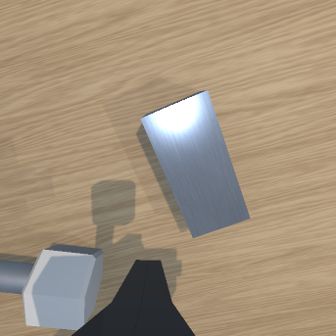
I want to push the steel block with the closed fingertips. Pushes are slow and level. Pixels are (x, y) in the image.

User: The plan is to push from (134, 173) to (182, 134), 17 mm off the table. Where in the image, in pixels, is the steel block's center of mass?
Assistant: (196, 165)

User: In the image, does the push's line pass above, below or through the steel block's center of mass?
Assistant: Above it

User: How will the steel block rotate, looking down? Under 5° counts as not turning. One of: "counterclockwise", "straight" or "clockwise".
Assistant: clockwise
